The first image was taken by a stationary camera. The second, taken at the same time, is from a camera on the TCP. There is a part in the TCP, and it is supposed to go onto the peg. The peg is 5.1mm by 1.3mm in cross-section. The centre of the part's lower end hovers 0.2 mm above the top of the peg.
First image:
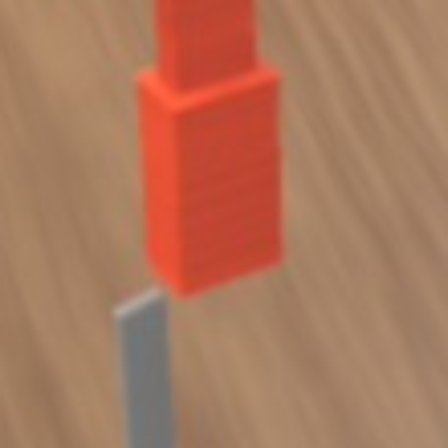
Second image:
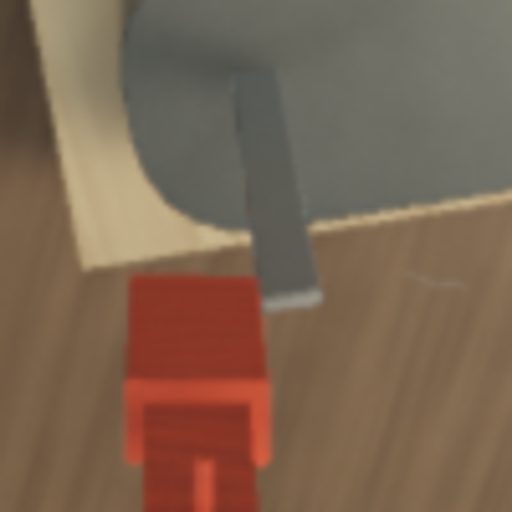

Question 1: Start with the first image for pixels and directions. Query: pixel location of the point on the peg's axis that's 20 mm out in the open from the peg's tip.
[126, 102]
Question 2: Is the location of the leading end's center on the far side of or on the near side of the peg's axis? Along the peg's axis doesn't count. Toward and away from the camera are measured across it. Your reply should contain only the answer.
Far side
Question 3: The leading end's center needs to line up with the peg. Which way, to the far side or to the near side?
Near side
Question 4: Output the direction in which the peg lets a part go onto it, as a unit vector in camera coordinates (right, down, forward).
[-0.02, 0.82, 0.57]
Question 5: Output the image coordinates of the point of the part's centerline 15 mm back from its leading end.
[209, 118]
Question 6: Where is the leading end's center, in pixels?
[214, 263]
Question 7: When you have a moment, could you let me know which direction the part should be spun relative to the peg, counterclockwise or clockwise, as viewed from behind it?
Counterclockwise
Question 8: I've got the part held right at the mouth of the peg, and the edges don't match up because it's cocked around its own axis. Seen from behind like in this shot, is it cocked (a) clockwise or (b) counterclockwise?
a
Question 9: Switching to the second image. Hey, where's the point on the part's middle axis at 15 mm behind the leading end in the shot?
[195, 396]
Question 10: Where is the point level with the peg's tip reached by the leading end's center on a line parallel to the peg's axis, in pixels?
[193, 310]
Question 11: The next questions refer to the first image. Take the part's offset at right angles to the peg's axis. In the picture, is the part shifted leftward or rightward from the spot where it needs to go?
It's shifted rightward.
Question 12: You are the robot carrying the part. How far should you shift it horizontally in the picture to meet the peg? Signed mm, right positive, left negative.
-6.5 mm
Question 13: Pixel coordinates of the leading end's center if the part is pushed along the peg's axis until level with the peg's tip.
[214, 265]
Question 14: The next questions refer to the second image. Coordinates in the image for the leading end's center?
[193, 311]
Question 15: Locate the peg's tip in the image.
[290, 302]
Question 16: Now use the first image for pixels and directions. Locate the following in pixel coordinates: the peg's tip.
[139, 299]
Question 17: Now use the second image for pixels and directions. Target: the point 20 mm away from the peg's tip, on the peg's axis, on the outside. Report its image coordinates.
[308, 417]
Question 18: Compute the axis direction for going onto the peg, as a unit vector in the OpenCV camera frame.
[0.01, -0.23, 0.97]
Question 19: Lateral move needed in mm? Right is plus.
7.7 mm
